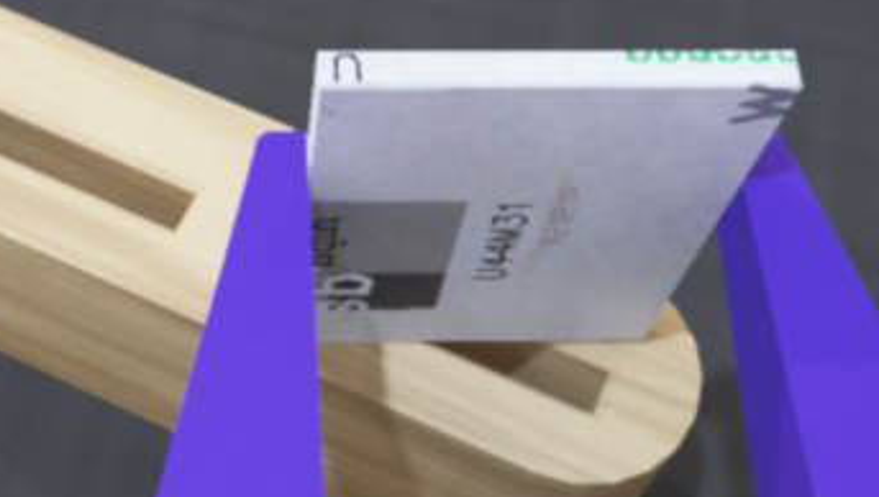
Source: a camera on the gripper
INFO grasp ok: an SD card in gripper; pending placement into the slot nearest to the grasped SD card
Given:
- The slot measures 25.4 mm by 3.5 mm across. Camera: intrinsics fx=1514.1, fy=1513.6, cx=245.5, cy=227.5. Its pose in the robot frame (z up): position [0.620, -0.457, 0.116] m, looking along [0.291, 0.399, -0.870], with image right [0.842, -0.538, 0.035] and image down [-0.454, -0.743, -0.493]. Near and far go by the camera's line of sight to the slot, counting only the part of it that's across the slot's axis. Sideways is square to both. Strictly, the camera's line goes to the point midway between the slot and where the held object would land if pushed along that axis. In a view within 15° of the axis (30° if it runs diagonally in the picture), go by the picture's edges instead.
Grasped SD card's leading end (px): (465, 327)
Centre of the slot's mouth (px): (429, 314)
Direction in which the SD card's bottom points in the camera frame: [-0.02, 0.46, 0.89]
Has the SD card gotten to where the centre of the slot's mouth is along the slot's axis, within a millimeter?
Yes
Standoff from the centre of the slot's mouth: 0.4 mm
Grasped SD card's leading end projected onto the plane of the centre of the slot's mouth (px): (464, 330)
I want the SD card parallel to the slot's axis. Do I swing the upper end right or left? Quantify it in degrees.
Right, 0.2°
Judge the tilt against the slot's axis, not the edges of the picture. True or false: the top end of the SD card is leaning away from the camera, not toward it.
False
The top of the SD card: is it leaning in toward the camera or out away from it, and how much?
In toward the camera, 2.1 degrees
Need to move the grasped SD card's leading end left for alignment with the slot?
Yes
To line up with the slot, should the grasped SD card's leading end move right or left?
Left
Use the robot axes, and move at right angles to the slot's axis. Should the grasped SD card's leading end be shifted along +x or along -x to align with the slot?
-x
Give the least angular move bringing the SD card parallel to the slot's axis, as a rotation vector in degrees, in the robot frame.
[-1, 2, 0]
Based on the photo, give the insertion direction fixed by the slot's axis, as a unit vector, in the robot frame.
[0.00, 0.00, -1.00]
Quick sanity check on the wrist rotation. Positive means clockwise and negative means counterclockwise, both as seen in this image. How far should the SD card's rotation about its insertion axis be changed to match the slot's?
26.4°
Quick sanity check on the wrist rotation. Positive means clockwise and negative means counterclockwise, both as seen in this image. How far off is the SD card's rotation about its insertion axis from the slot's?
-26.4°
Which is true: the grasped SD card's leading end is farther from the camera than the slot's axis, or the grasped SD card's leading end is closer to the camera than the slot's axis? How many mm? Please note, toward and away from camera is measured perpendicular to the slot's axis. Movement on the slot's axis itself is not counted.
Closer, 0.3 mm
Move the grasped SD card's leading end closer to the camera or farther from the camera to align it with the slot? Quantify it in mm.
Farther, 0.3 mm
